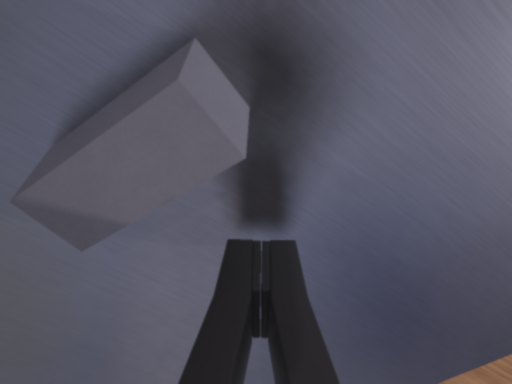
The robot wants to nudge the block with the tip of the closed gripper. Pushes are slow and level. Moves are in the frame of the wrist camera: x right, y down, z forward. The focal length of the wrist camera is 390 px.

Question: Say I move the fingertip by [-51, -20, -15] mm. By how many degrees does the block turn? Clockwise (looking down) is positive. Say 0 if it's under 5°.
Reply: 37
